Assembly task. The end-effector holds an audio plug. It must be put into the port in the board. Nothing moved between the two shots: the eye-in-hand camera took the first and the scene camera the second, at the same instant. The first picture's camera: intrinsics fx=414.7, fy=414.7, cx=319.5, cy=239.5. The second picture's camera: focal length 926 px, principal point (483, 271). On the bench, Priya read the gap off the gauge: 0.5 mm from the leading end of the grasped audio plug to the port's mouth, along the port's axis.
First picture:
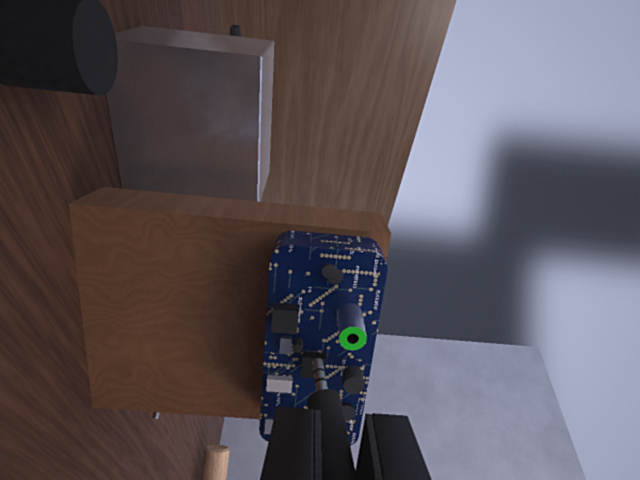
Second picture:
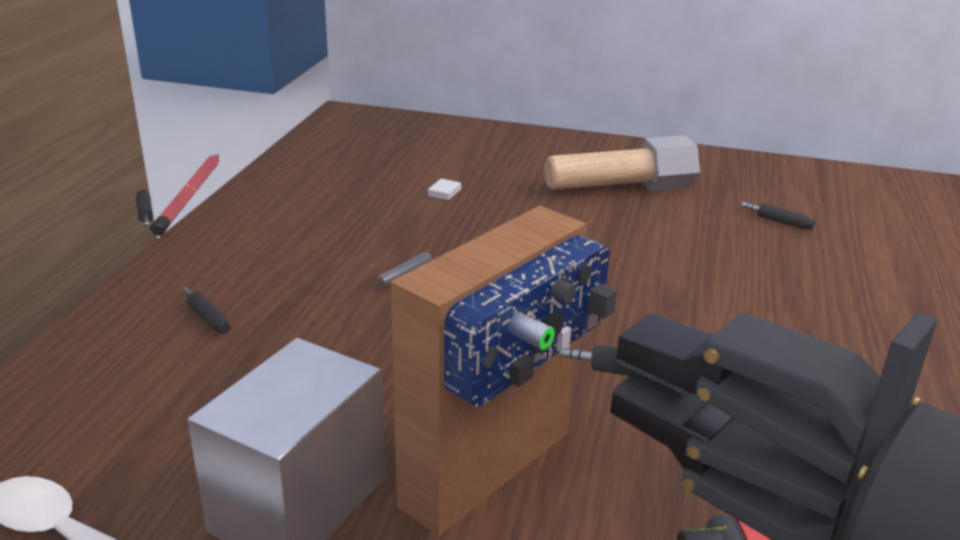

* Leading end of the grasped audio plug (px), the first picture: (317, 360)
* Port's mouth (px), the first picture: (352, 338)
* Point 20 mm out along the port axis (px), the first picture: (359, 380)
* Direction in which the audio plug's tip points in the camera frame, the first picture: [-0.14, -0.59, 0.80]
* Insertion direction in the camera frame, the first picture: [-0.01, -0.35, 0.94]
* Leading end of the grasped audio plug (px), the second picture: (560, 352)
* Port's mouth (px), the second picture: (547, 338)
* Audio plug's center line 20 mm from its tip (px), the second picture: (610, 359)
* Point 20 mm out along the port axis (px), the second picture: (591, 360)
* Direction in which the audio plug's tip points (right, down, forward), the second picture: [-0.89, -0.10, 0.45]
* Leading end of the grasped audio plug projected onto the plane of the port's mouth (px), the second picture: (559, 351)
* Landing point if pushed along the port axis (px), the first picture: (317, 359)

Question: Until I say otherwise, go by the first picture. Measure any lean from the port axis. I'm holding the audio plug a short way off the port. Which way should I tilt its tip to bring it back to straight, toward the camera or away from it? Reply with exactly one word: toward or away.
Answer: away

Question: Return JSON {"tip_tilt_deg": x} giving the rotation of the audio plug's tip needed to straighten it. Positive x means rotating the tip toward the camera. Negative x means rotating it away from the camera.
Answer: {"tip_tilt_deg": -16}

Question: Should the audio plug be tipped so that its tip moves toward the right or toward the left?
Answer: Its tip should move toward the right.

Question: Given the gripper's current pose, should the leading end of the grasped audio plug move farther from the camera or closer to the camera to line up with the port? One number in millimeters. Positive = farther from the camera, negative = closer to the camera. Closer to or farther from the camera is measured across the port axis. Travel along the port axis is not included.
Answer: -7.0

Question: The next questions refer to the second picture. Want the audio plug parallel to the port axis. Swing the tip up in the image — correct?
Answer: Yes
